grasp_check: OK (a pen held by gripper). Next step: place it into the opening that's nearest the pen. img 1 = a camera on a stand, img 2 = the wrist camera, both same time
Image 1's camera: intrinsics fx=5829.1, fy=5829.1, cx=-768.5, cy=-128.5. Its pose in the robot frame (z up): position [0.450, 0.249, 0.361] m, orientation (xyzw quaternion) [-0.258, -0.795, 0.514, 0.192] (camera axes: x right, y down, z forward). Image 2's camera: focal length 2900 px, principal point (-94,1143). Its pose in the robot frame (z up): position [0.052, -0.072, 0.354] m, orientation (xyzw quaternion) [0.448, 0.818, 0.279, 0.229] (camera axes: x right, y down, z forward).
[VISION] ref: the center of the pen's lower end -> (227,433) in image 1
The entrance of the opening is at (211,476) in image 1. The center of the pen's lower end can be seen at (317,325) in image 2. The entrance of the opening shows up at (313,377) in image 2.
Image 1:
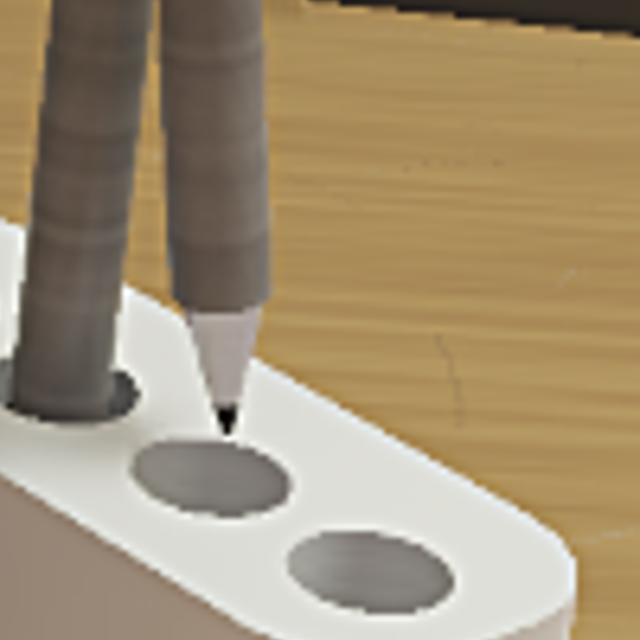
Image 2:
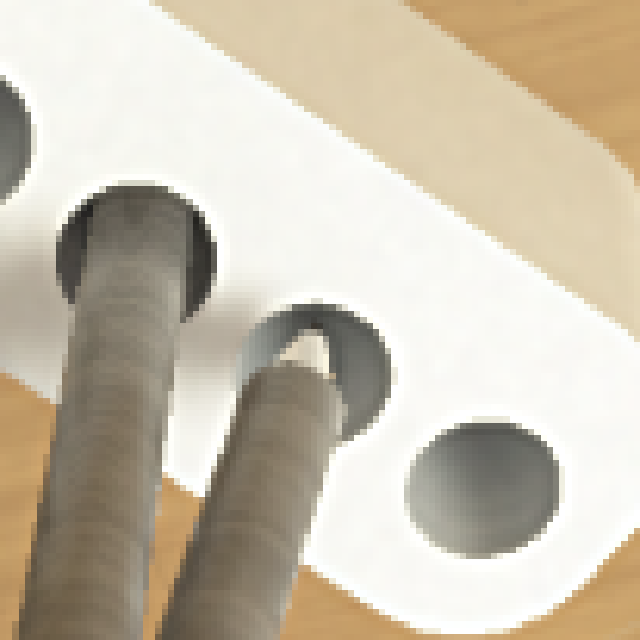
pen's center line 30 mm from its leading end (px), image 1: (212,90)
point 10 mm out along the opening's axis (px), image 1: (225,363)
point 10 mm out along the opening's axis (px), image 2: (310,438)
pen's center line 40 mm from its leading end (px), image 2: (224,615)
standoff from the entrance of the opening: 1 mm
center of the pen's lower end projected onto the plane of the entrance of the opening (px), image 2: (318,318)
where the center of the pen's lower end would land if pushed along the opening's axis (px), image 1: (225,448)

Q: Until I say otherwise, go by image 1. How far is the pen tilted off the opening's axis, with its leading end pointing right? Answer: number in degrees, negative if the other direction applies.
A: 8

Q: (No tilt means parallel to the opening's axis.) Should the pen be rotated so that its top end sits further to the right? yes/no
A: yes

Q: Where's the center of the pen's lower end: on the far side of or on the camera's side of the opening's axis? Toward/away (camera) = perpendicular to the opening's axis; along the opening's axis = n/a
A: far side

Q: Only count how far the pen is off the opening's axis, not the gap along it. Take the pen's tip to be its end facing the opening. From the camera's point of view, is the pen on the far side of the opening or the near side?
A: The far side

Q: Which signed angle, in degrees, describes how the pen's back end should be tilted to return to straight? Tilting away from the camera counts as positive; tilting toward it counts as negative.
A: +2°

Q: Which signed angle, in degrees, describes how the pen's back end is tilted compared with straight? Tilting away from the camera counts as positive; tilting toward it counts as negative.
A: -2°
